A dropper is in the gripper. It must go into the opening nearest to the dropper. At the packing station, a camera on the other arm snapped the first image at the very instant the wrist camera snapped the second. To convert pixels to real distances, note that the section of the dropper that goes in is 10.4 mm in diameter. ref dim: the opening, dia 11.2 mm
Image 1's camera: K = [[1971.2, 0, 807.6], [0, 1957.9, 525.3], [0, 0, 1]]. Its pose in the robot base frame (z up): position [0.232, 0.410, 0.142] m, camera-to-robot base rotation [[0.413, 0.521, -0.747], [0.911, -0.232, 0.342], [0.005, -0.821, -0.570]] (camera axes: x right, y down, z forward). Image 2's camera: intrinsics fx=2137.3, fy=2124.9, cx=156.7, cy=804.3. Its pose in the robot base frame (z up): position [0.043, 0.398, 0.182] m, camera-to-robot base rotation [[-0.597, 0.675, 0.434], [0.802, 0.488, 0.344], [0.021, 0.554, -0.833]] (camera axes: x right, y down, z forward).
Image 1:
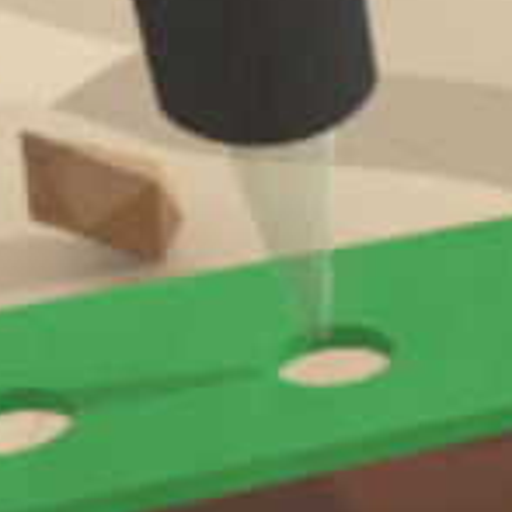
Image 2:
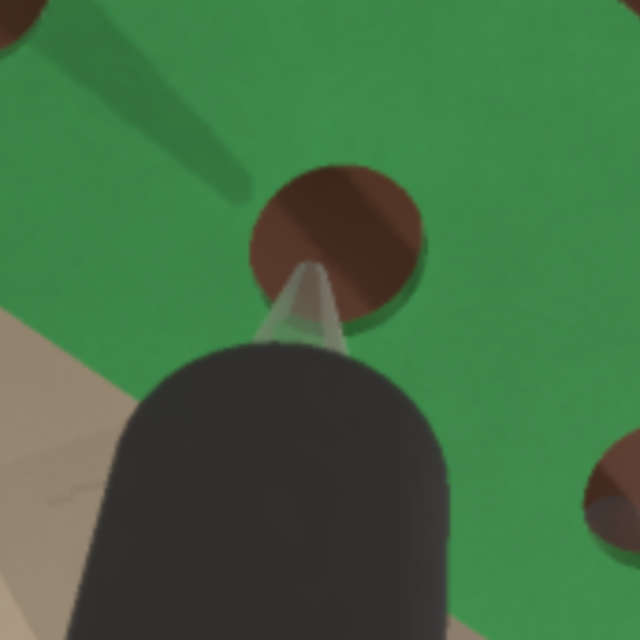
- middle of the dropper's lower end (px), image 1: (317, 336)
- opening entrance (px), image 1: (332, 354)
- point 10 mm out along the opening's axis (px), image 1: (317, 256)
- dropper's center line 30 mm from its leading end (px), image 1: (259, 43)
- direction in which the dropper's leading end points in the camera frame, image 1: [-0.02, 0.72, 0.70]
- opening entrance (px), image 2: (338, 252)
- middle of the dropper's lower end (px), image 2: (309, 277)
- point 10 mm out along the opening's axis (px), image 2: (353, 310)
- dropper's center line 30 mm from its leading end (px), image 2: (273, 533)
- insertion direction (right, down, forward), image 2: [-0.02, -0.55, 0.83]
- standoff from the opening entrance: 3.0 mm
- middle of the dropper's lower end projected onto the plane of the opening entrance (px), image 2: (306, 260)
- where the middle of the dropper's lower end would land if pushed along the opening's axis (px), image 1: (322, 364)
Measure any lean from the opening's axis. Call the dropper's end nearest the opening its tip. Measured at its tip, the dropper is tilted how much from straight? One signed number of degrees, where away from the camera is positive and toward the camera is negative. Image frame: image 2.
-3°
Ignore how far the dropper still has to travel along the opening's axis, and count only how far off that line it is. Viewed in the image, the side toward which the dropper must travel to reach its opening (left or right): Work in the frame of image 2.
Right
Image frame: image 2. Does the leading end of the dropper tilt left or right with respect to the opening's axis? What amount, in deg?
right, 9 deg
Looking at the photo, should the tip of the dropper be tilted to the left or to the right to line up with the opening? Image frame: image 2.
To the left.
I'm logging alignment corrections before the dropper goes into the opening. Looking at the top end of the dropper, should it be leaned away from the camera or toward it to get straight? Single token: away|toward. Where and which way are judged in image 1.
away
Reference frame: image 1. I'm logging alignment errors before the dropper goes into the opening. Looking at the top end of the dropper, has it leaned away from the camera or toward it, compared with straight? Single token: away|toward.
toward
